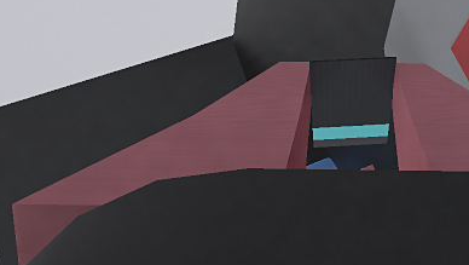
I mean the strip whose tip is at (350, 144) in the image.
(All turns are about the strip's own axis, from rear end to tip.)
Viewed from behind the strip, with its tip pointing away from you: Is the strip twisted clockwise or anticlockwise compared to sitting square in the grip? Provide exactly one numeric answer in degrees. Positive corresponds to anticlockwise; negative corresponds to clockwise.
4.3
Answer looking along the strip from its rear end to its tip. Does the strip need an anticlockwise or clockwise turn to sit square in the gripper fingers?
clockwise
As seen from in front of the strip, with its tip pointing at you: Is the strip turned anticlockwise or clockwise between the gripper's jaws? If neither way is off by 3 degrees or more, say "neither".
clockwise
